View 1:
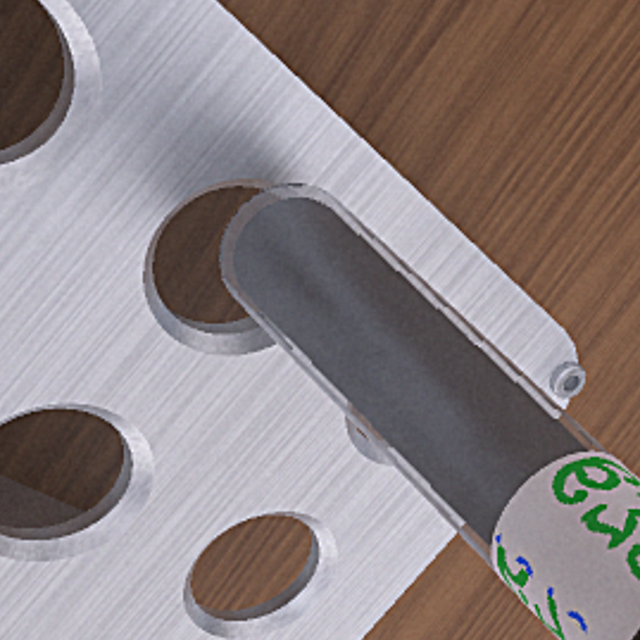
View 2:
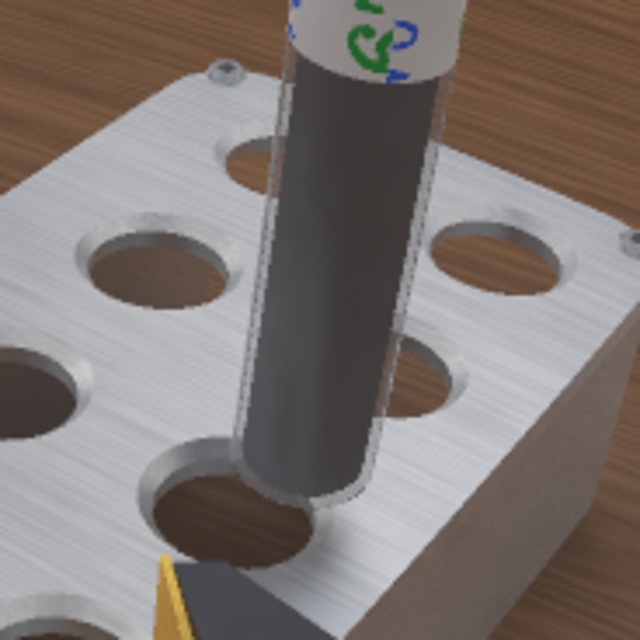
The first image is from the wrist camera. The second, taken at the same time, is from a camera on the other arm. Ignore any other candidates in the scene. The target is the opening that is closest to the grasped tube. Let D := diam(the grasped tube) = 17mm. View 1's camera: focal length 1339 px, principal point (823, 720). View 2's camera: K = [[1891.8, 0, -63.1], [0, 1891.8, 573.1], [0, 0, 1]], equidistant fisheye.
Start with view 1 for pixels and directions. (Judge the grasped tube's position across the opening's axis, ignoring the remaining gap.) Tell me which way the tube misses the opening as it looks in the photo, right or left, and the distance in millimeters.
Right, 5.8 millimeters
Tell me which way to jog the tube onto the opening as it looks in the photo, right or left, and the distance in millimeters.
Left, 5.8 millimeters
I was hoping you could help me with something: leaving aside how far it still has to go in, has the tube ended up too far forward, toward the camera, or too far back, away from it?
forward
